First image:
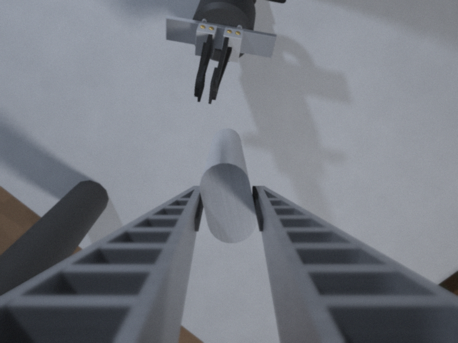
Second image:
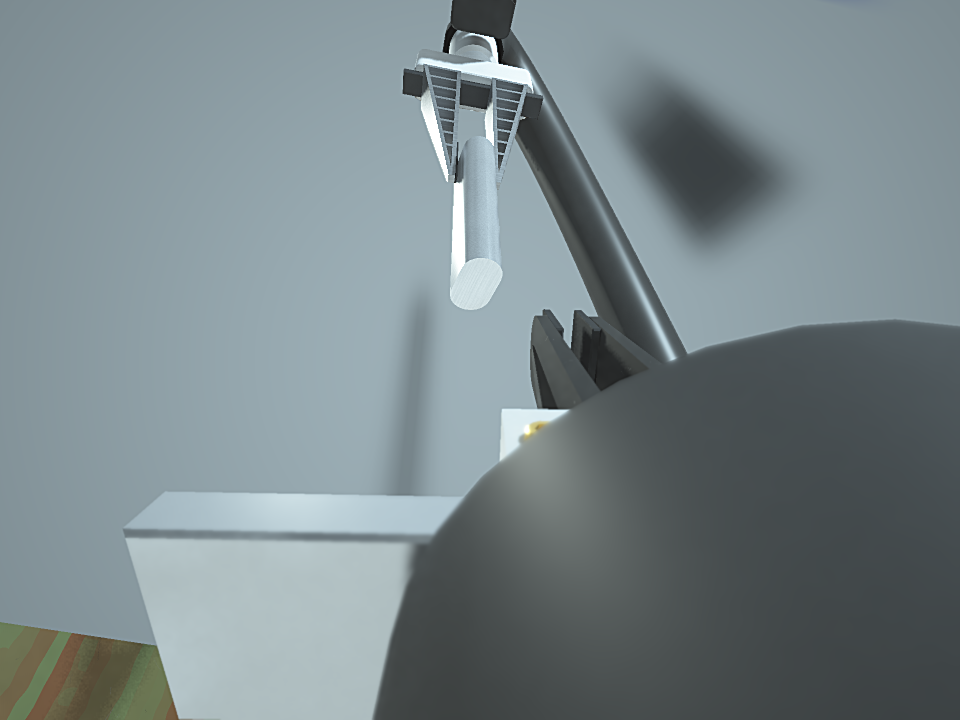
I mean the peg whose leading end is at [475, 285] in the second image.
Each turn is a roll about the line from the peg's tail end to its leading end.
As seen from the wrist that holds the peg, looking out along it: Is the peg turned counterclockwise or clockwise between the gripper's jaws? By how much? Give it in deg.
Counterclockwise, 11 deg
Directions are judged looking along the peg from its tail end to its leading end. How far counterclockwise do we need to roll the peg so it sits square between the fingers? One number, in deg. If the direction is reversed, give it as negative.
-11
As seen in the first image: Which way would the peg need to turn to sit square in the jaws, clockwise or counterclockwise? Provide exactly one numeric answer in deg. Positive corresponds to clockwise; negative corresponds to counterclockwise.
11
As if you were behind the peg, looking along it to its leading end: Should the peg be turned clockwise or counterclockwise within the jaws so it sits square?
Clockwise
